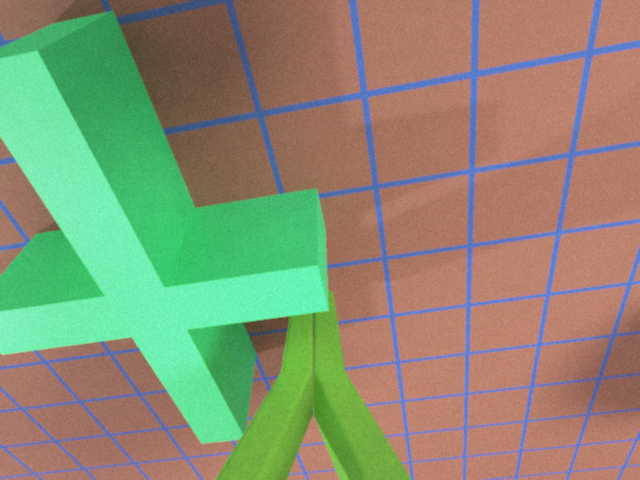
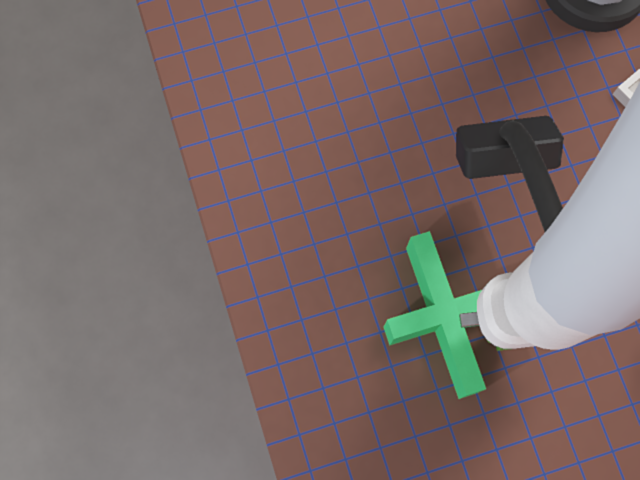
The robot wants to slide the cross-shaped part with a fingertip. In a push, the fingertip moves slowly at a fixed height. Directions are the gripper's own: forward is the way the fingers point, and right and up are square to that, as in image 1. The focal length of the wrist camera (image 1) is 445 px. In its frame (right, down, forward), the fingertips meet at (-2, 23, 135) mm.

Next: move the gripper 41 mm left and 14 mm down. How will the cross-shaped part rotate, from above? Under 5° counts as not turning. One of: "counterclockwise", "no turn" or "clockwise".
clockwise

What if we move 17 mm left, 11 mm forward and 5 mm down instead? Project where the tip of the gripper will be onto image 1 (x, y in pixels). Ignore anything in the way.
(262, 302)

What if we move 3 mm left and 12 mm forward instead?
(304, 288)
